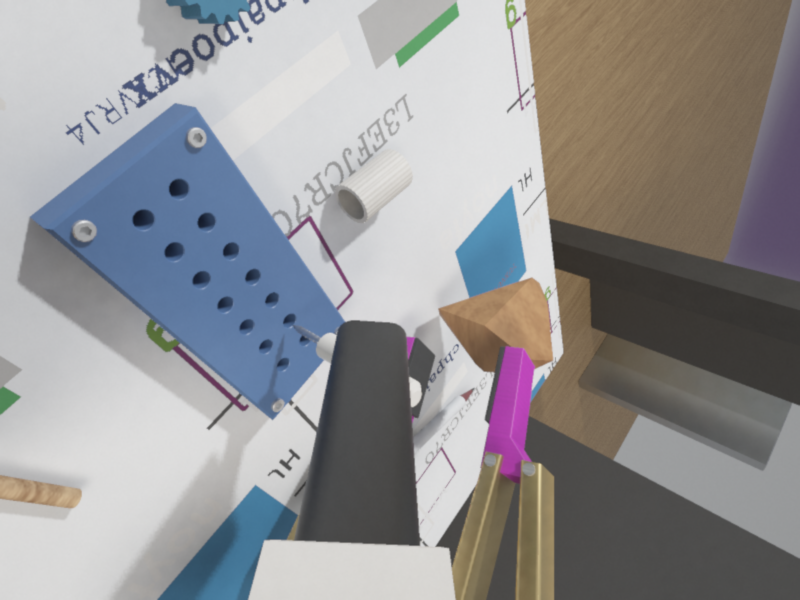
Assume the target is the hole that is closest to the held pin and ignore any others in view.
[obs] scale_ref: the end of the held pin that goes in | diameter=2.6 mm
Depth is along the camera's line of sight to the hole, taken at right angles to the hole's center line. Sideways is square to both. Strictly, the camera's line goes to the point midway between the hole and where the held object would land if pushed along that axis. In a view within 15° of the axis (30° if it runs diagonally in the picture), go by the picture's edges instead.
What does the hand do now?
It's lined up and straight, so guide it straight in.
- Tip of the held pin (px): (292, 325)
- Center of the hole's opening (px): (289, 321)
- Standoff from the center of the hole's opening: 3.4 mm
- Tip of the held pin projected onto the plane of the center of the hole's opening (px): (287, 322)
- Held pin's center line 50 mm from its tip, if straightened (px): (393, 385)
